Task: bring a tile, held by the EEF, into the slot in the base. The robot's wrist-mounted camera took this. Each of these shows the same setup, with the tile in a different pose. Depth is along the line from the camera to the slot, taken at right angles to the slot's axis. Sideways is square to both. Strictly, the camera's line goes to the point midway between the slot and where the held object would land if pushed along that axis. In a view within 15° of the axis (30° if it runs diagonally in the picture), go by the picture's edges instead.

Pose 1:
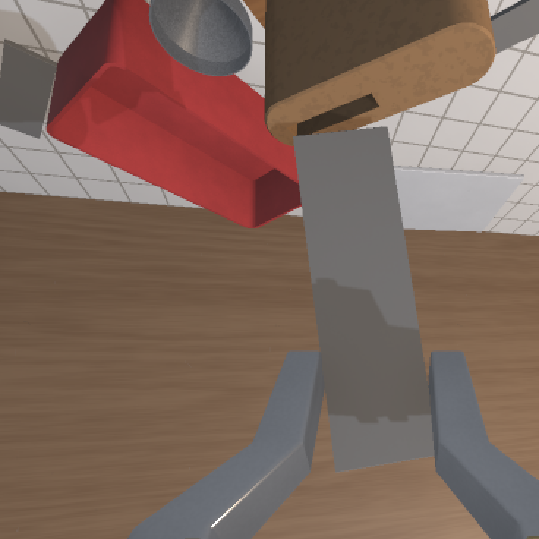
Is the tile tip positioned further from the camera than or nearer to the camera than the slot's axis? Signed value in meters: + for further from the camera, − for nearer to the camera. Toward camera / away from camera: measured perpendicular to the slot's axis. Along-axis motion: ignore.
-0.0016

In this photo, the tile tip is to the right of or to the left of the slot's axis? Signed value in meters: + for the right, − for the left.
0.0024

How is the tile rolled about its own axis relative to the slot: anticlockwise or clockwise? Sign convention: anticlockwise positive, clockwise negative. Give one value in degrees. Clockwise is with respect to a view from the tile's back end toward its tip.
-24

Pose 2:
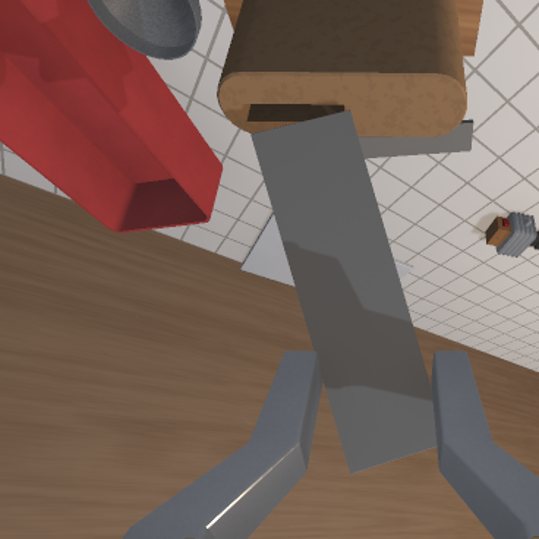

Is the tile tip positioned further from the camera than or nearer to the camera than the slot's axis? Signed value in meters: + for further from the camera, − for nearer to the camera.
-0.0032

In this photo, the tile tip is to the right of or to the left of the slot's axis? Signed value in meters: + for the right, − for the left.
0.0024

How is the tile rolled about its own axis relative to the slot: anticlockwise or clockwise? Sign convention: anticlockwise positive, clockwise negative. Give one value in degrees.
0

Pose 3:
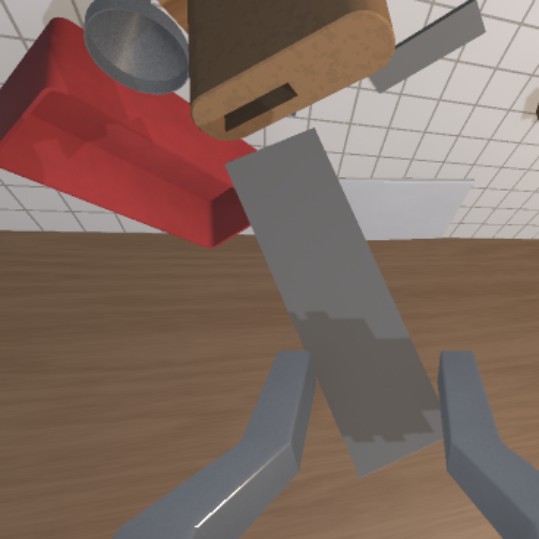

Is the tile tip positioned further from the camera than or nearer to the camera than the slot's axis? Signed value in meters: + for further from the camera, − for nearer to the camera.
-0.0086

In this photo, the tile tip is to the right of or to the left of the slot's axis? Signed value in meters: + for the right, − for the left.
0.0038

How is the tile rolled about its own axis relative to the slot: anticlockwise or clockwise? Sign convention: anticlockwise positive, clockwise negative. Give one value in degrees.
-19

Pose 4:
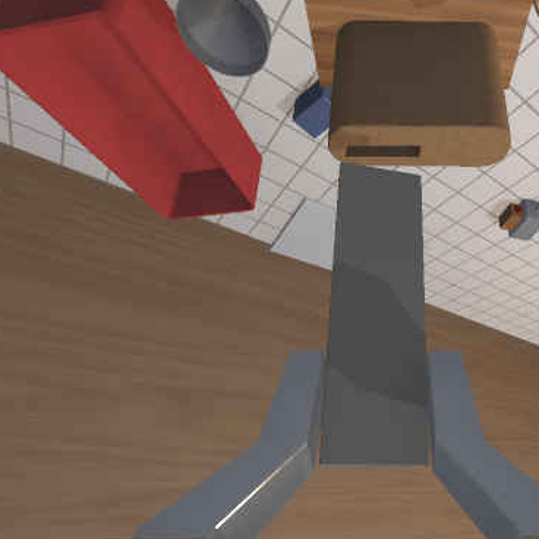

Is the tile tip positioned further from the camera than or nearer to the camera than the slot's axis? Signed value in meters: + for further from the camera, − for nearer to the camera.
-0.0126

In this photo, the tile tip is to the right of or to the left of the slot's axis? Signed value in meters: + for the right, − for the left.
-0.0006

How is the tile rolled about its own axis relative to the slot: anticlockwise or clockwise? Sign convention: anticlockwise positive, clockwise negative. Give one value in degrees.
-12

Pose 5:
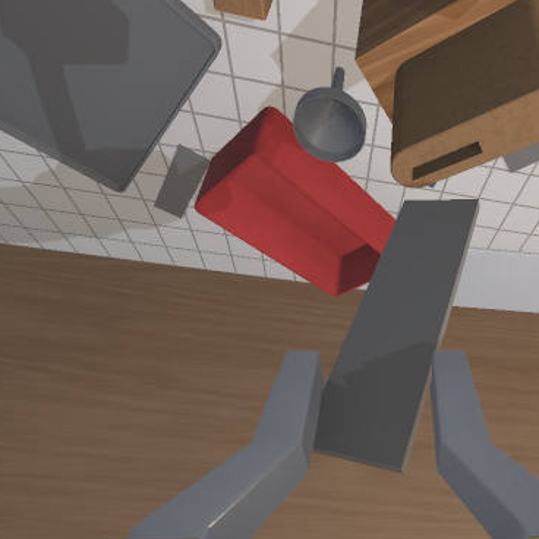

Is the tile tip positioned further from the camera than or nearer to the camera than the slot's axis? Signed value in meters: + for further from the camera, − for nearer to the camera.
0.0018

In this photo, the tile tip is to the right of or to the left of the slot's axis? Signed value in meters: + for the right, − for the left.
-0.0013

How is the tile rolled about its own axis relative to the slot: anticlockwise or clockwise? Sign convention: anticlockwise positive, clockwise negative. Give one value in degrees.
-13

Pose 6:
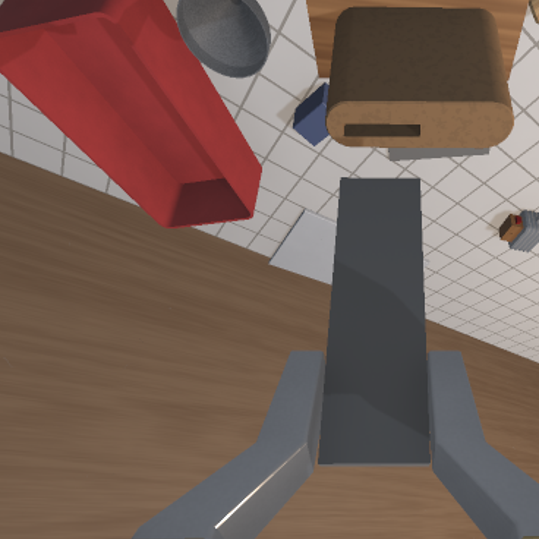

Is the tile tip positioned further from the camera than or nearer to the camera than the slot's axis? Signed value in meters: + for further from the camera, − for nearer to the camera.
0.0000

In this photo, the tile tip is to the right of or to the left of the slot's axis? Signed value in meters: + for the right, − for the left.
0.0000

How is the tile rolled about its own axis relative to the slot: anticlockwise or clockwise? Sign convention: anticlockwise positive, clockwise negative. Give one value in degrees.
0

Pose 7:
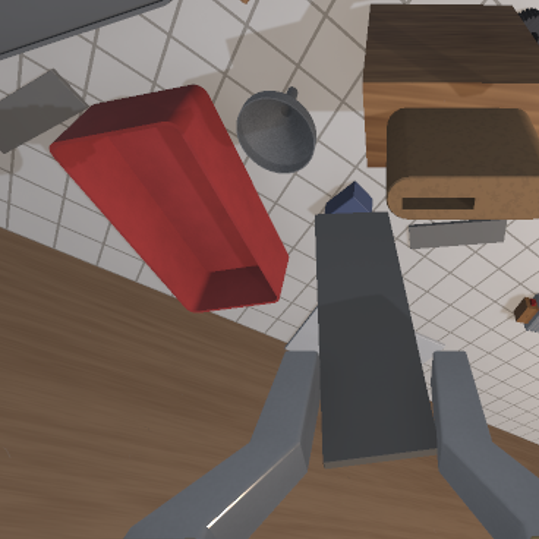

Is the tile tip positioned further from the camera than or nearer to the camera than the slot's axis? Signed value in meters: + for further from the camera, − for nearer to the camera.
-0.0022

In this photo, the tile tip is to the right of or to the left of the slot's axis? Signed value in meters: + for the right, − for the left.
-0.0343

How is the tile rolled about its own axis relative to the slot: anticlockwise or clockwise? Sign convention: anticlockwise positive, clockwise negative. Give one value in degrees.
-3

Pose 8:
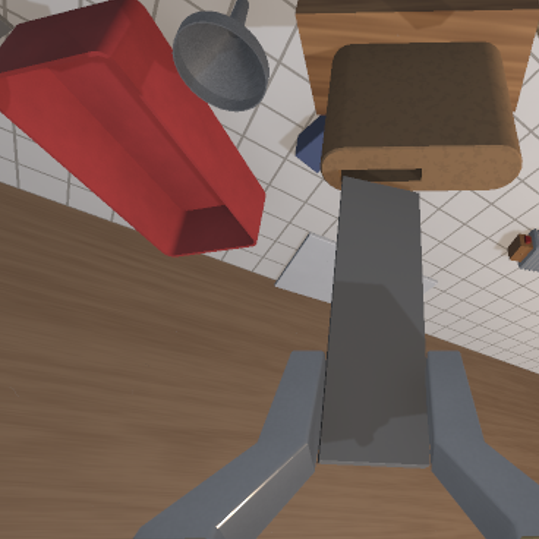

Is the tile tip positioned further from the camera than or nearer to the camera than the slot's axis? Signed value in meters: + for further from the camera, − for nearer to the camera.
0.0025

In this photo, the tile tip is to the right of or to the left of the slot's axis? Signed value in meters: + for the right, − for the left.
0.0003

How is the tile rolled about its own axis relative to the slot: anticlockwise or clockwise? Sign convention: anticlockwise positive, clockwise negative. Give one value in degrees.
-17
